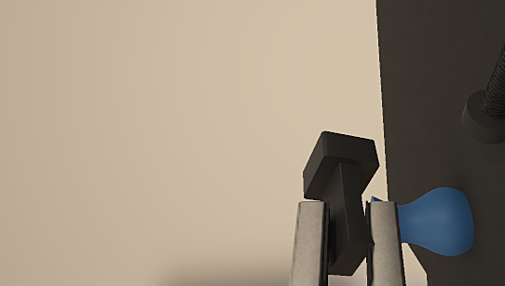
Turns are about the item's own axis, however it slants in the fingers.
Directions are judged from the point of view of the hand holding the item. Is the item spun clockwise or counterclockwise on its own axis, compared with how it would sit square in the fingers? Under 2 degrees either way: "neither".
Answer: clockwise

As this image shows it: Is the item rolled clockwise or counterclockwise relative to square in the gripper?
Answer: clockwise

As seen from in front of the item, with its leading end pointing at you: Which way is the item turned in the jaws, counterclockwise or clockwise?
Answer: counterclockwise

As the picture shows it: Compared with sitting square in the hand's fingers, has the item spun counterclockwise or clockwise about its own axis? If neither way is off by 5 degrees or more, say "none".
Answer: clockwise
